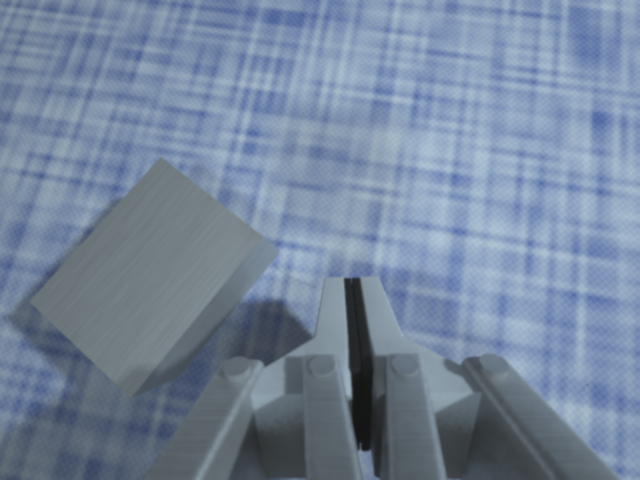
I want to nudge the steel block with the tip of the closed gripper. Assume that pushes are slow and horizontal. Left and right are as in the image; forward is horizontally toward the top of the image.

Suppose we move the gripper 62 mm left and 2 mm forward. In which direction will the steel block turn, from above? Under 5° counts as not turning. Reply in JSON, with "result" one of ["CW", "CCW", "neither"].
{"result": "CW"}

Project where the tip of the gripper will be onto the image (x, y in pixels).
(137, 306)

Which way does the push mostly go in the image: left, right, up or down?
left
